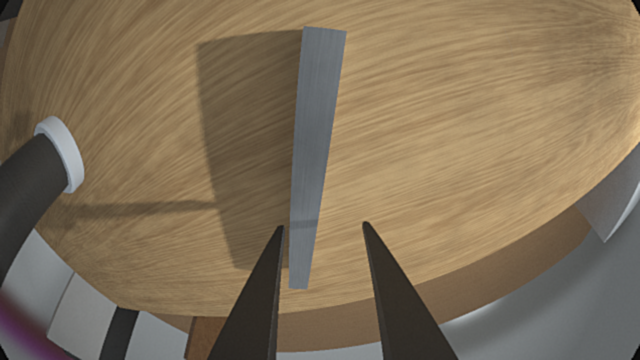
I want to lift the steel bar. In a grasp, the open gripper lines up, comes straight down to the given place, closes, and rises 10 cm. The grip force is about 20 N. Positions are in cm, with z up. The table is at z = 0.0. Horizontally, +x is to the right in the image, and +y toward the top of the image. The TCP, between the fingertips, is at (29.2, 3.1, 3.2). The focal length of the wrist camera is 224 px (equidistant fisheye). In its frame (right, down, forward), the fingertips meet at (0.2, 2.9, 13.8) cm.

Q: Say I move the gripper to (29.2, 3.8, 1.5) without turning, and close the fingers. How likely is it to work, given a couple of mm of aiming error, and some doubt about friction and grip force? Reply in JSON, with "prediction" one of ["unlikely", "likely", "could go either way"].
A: {"prediction": "likely"}
